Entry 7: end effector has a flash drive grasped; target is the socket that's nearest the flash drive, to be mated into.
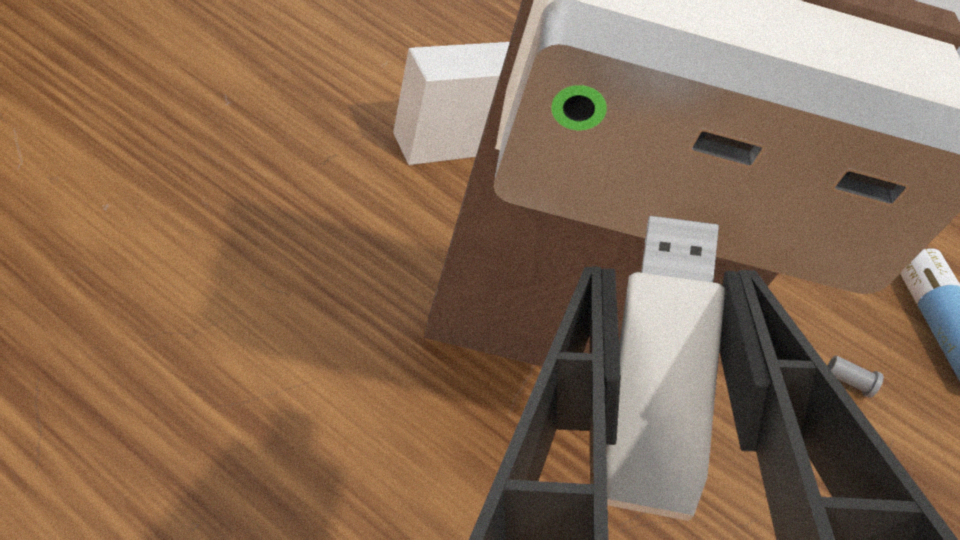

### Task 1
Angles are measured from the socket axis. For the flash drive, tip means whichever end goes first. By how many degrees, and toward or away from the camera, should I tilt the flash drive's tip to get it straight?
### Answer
18 degrees, away from the camera.
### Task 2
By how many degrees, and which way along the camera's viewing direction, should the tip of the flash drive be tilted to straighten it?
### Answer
18° away from the camera
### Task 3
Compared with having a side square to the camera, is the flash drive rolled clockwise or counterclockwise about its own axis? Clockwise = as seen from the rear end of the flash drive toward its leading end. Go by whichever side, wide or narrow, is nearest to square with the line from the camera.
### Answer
Clockwise
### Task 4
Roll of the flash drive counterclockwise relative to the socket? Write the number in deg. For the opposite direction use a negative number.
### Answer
16
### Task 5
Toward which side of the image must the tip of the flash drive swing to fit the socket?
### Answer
Left
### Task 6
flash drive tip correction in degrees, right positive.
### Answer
-9
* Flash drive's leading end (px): (682, 225)
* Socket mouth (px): (726, 148)
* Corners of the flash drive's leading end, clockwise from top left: (649, 215), (719, 223), (715, 235), (647, 226)
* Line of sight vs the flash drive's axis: 63 deg
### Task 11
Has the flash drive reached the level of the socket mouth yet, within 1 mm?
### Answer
No
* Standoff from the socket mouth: 22 mm
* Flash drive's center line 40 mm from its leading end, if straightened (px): (691, 420)
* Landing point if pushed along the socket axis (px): (678, 146)
